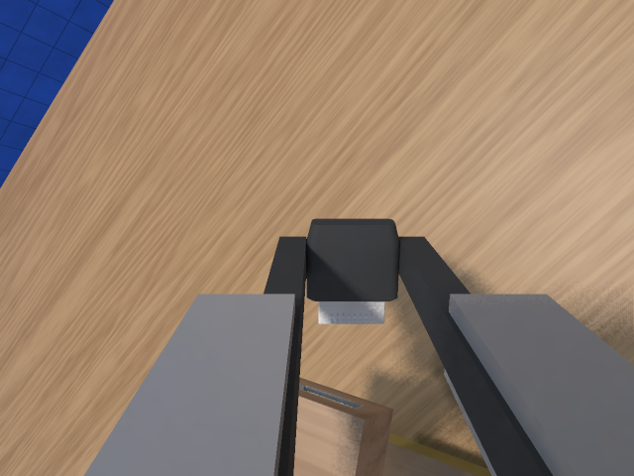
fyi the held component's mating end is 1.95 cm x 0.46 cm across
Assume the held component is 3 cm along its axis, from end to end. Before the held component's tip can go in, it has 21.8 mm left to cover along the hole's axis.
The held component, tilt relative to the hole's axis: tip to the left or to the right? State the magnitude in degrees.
right, 7.9 degrees
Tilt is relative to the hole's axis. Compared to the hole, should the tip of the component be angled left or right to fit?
Left.
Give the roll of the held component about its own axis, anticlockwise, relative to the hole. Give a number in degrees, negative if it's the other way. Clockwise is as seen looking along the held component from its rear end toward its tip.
34.8
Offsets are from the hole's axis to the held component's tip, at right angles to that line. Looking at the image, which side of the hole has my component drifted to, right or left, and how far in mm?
Right, 2.9 mm
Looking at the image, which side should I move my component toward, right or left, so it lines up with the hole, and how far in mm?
Left, 2.9 mm
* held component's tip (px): [351, 321]
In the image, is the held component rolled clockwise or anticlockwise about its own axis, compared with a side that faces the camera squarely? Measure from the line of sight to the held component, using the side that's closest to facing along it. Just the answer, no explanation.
anticlockwise
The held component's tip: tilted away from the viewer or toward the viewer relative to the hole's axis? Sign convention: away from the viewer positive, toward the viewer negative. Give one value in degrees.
18.7
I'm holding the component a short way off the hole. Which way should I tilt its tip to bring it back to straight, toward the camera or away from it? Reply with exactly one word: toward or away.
toward
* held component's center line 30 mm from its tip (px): [353, 223]
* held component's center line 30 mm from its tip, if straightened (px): [367, 222]
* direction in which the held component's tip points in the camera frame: [0.00, 0.97, 0.26]
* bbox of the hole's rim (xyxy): [295, 385, 363, 408]
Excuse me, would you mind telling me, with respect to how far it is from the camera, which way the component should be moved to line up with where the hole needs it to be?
Nearer the camera
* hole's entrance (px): [328, 396]
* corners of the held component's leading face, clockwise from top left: [318, 318], [382, 318], [384, 324], [318, 324]
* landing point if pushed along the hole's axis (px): [338, 394]
